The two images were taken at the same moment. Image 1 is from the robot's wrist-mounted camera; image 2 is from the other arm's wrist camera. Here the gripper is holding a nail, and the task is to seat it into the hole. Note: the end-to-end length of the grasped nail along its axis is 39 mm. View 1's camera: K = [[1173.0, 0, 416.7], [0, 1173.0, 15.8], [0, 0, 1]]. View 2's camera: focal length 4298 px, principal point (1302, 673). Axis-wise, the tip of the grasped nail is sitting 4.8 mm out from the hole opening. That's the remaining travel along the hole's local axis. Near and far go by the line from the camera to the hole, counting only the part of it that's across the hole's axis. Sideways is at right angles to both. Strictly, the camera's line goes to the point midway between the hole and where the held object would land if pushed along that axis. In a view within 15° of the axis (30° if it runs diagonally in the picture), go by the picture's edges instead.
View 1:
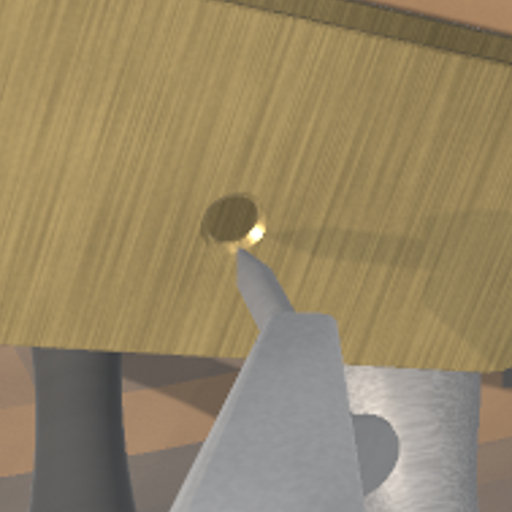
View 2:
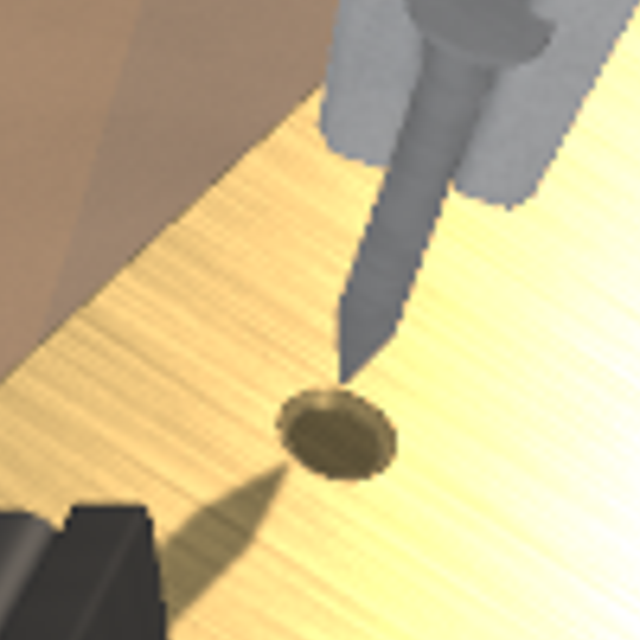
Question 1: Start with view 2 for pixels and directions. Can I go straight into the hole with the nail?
No. Move the nail 0.9 mm to the right. Then guide it straight in.

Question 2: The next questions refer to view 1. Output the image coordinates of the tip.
(239, 249)

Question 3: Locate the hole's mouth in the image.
(234, 222)

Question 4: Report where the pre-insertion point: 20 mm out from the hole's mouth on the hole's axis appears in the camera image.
(282, 310)

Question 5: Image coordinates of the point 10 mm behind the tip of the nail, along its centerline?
(263, 294)

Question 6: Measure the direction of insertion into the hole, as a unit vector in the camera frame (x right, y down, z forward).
[-0.41, -0.36, 0.84]

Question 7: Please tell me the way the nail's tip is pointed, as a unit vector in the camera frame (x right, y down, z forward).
[-0.41, -0.36, 0.84]

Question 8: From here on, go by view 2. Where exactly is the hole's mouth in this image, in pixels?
(337, 434)

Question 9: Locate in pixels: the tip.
(344, 380)

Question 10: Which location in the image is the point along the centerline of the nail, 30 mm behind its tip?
(447, 99)

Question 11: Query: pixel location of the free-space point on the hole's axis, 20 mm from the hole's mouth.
(405, 255)

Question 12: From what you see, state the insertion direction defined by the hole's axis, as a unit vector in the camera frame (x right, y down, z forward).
[-0.40, 0.59, 0.70]

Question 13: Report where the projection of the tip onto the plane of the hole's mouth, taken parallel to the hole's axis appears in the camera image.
(328, 422)

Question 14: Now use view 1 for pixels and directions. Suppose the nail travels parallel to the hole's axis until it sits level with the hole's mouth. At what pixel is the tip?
(228, 229)

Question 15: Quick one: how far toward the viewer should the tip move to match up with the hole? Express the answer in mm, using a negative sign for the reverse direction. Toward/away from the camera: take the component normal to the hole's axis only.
0.5
